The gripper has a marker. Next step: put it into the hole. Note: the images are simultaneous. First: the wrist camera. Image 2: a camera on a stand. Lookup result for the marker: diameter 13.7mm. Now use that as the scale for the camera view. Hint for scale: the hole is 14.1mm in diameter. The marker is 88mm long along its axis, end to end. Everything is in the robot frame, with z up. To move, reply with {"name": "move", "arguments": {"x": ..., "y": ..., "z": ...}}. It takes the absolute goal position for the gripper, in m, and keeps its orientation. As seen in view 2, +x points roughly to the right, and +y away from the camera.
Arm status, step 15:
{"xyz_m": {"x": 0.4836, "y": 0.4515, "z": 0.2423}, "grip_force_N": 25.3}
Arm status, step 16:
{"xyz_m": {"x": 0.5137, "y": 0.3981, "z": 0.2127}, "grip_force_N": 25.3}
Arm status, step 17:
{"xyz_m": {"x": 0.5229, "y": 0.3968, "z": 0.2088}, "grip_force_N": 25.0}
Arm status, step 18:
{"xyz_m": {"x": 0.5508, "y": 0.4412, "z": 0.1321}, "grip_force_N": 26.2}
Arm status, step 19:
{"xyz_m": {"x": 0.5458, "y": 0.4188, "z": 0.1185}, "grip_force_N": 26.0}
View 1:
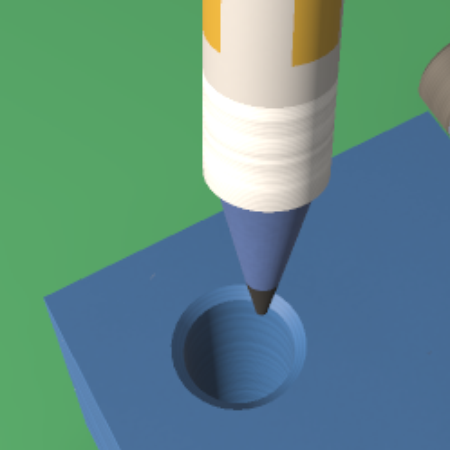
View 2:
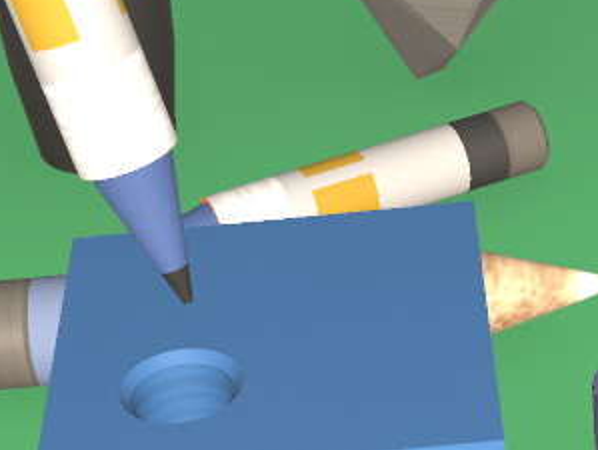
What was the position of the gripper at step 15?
{"x": 0.4836, "y": 0.4515, "z": 0.2423}
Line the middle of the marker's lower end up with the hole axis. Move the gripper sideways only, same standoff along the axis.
{"name": "move", "arguments": {"x": 0.5432, "y": 0.4168, "z": 0.1185}}
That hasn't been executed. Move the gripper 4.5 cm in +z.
{"name": "move", "arguments": {"x": 0.5458, "y": 0.4188, "z": 0.1635}}
